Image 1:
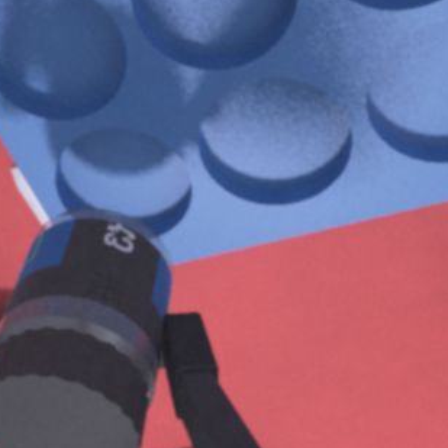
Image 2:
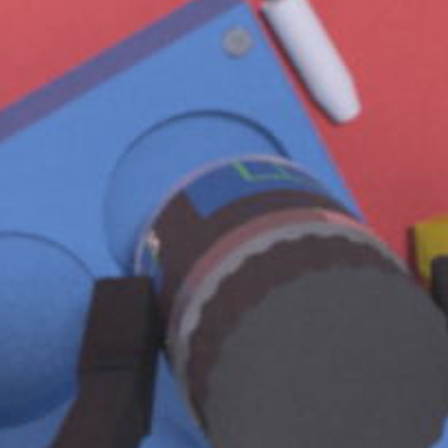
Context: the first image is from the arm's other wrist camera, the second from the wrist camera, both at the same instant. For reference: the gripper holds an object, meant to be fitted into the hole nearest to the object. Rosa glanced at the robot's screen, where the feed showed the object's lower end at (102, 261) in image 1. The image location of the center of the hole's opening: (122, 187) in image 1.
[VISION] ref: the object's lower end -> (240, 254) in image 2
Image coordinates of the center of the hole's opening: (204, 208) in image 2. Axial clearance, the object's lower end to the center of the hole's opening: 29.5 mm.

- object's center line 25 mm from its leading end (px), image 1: (81, 335)
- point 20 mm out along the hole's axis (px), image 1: (109, 232)
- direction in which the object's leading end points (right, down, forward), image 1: [0.19, -0.56, 0.81]
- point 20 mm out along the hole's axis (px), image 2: (227, 243)
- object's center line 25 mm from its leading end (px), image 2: (281, 312)
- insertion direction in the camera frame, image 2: [-0.31, -0.17, 0.94]
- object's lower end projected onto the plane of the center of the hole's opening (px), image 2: (203, 201)
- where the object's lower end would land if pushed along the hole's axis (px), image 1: (122, 191)

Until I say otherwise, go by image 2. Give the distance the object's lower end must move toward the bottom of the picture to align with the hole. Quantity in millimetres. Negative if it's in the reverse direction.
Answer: 1.3

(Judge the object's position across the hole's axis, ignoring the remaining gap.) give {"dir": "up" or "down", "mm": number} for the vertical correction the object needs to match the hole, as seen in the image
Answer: {"dir": "down", "mm": 1.3}

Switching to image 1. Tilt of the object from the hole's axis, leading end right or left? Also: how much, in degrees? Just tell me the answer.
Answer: 0°
